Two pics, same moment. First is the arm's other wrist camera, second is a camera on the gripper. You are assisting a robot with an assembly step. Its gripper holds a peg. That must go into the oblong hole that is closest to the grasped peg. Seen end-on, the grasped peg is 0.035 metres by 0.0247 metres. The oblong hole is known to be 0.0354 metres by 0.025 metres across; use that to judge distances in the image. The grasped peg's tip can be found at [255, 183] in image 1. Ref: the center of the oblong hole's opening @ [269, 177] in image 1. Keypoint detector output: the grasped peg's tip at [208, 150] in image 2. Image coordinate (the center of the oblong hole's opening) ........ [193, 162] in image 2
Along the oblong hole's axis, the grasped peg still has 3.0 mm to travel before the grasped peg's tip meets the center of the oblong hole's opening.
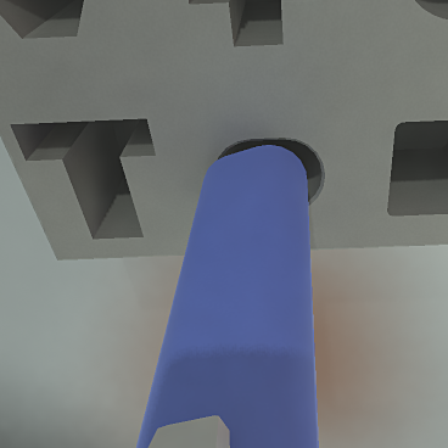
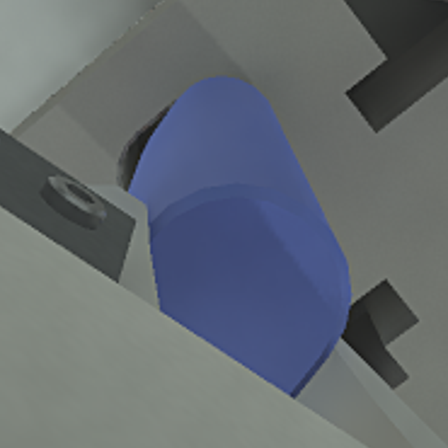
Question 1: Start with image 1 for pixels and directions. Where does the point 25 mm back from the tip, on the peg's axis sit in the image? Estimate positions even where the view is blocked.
[251, 225]
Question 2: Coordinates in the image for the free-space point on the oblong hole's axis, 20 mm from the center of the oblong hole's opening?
[268, 208]
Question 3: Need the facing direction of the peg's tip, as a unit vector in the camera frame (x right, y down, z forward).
[-0.01, -0.71, 0.70]
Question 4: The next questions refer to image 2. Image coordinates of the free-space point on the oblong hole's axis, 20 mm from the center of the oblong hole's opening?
[192, 181]
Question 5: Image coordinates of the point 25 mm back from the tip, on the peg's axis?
[208, 171]
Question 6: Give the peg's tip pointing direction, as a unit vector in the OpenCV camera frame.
[-0.02, -0.31, 0.95]
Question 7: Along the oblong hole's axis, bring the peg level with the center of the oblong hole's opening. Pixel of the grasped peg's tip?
[208, 148]
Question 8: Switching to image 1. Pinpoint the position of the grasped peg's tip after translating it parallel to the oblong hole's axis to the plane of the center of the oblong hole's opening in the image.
[255, 179]
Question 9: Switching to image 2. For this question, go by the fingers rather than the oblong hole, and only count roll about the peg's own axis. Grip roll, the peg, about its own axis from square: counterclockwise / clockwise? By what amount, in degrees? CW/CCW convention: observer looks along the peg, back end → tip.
Clockwise, 0.7 degrees
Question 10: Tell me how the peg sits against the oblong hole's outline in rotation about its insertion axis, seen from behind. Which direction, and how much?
Counterclockwise, 14.8 degrees
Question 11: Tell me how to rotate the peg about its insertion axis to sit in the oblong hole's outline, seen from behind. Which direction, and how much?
Clockwise, 14.8 degrees
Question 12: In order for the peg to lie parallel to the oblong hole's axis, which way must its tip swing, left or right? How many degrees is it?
Left, 0.3 degrees
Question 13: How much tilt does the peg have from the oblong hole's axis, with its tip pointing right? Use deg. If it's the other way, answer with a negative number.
0.3
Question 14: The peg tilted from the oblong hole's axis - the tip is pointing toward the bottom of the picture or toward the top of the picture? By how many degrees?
Down, 1.0 degrees
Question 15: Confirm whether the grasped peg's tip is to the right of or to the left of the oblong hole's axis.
Right
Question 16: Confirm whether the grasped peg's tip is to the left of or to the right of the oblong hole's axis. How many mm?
Right, 3.5 mm
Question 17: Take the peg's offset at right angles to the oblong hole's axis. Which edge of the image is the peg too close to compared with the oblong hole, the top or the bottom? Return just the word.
top
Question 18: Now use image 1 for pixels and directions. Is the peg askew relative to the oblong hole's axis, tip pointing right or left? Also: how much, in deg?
Right, 0.2 degrees
